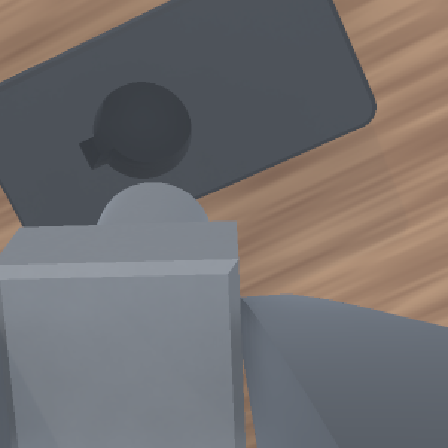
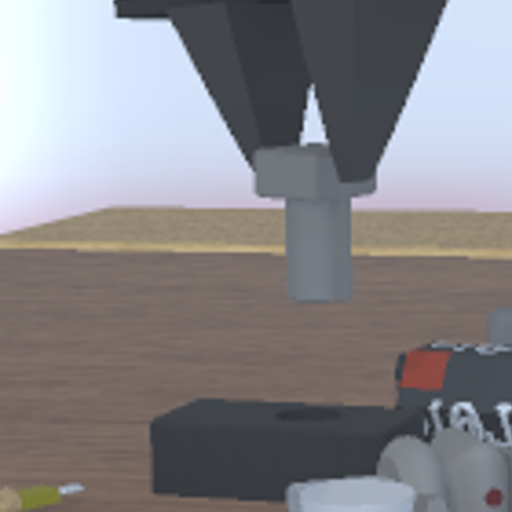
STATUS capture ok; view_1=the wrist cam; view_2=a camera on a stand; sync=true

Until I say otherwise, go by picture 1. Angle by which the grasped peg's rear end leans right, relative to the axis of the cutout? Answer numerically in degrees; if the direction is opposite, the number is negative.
-1

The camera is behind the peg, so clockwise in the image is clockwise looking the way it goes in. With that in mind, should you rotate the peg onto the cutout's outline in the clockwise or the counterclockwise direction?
Rotate it in the counterclockwise direction.

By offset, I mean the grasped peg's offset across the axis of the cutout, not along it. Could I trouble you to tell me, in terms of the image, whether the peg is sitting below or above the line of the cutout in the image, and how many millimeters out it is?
Below, 8.5 mm

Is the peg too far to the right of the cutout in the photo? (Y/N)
Y

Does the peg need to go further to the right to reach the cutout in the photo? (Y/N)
N
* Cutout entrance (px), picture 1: [142, 131]
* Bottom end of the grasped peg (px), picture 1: [155, 234]
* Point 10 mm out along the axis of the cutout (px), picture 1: [137, 144]
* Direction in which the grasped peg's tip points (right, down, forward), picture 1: [0.08, -0.22, 0.97]
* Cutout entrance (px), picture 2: [307, 414]
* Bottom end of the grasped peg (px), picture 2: [317, 299]
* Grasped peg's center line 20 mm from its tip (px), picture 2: [316, 224]
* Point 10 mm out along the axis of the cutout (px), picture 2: [306, 377]
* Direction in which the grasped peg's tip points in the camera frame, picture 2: [0.01, 0.99, 0.12]
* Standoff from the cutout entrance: 29.3 mm
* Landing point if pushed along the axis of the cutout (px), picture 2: [320, 407]
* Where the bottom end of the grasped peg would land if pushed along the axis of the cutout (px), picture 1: [165, 177]

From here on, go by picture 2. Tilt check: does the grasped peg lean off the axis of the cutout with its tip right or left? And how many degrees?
0°

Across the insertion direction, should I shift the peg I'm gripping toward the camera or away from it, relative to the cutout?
I should shift it toward the camera.

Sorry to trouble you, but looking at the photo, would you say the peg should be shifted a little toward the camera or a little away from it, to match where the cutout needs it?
toward

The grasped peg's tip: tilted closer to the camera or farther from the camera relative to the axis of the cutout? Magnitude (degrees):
1° farther
